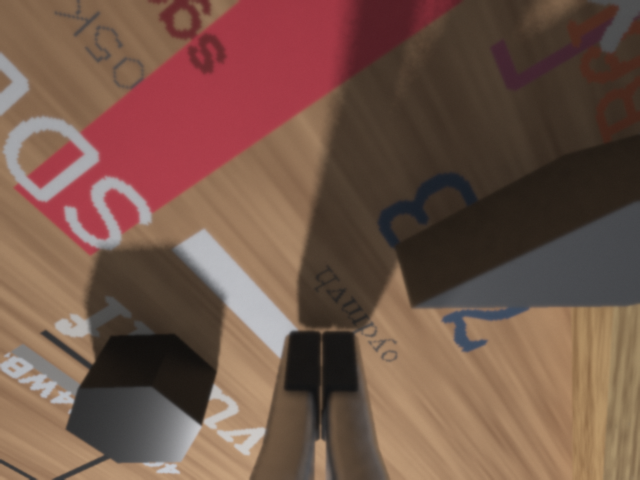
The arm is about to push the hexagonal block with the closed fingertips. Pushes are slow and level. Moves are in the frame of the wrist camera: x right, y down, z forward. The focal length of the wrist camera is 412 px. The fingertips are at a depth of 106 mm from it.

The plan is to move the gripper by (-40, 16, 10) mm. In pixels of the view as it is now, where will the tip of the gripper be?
(179, 403)

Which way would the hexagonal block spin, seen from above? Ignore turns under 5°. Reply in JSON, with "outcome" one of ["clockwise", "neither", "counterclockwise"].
{"outcome": "clockwise"}
